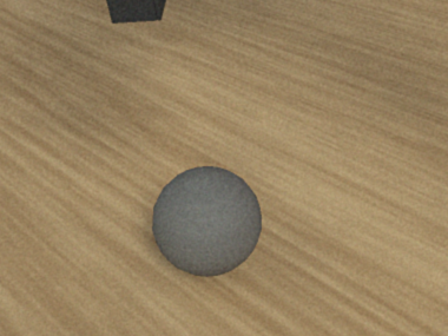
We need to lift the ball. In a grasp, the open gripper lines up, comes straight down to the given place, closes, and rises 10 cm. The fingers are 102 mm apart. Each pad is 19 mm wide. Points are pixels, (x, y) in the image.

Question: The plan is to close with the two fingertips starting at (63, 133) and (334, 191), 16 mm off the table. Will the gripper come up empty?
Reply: Yes.
